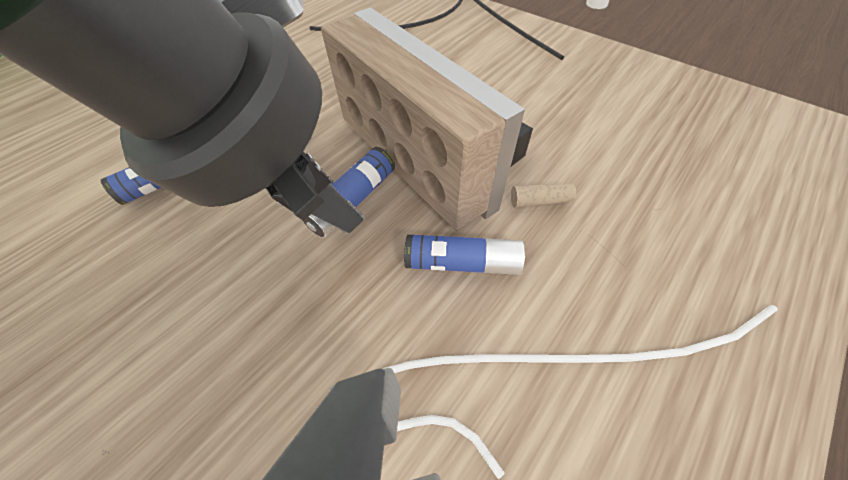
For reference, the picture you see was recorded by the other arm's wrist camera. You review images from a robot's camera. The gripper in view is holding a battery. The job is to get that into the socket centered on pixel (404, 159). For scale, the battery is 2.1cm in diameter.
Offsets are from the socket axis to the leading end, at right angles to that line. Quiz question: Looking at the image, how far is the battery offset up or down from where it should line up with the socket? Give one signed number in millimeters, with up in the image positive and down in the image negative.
+6 mm
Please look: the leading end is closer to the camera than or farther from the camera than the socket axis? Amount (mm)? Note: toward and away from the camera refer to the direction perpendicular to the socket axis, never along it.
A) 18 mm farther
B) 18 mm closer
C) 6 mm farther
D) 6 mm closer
A
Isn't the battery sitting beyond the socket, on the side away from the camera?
Yes
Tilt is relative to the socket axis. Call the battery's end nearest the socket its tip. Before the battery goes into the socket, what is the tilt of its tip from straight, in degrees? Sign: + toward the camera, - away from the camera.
-12.5°
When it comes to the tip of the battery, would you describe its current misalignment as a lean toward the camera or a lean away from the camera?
Away
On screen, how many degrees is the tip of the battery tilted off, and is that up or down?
12.8°, up
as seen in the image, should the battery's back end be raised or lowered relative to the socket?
it should be raised.
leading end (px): [383, 159]
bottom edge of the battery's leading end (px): [392, 171]
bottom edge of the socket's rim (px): [412, 174]
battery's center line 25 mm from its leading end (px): [360, 180]
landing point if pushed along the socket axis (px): [391, 155]
